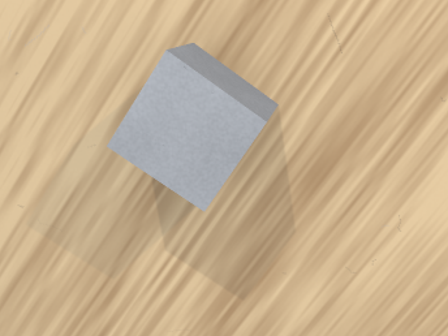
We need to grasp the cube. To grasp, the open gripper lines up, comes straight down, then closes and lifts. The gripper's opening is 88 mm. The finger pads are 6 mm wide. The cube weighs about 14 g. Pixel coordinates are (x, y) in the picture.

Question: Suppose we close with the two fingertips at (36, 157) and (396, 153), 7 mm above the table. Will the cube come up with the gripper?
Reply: No.
